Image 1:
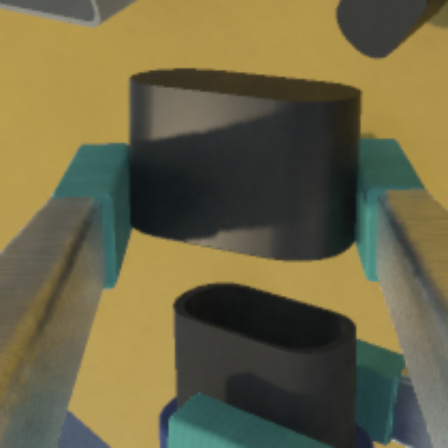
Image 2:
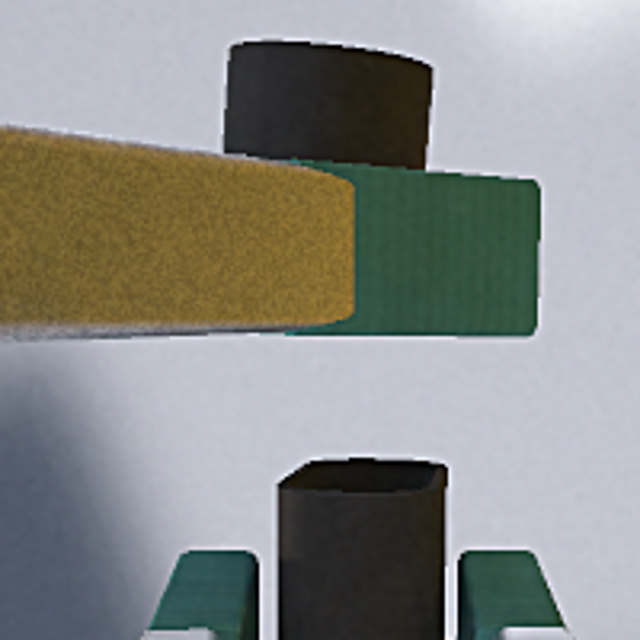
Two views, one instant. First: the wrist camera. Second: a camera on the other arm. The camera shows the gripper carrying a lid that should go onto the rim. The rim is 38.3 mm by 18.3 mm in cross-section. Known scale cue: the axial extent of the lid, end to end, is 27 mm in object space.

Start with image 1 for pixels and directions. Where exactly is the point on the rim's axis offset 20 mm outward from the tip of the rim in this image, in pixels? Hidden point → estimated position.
[261, 217]
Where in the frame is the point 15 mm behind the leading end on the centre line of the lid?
[242, 150]
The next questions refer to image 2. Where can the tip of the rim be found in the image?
[367, 474]
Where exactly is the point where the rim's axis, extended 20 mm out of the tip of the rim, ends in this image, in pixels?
[369, 307]
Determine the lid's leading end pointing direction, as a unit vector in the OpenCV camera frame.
[-0.09, 0.99, 0.14]
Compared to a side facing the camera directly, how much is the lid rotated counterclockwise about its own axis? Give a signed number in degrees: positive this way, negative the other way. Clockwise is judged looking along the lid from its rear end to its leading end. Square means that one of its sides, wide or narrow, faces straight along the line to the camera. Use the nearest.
1
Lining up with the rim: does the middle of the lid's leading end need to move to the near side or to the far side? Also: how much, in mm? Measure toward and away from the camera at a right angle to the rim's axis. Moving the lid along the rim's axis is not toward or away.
near side, 0.7 mm
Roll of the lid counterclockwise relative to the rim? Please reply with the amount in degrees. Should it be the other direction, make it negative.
9
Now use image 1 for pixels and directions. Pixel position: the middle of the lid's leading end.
[239, 230]
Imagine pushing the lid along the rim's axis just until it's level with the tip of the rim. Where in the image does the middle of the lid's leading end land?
[241, 329]
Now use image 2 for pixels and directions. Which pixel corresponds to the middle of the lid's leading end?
[311, 309]
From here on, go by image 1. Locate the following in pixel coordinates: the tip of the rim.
[262, 315]
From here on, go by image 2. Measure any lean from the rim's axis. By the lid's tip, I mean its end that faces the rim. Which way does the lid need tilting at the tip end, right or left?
Right
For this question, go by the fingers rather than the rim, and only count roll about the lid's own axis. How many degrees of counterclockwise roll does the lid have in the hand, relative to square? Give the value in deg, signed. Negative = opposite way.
-28
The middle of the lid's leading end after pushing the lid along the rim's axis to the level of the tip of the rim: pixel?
[310, 473]
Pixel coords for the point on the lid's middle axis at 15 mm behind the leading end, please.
[321, 180]
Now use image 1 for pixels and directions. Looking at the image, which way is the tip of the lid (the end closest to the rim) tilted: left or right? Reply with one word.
left
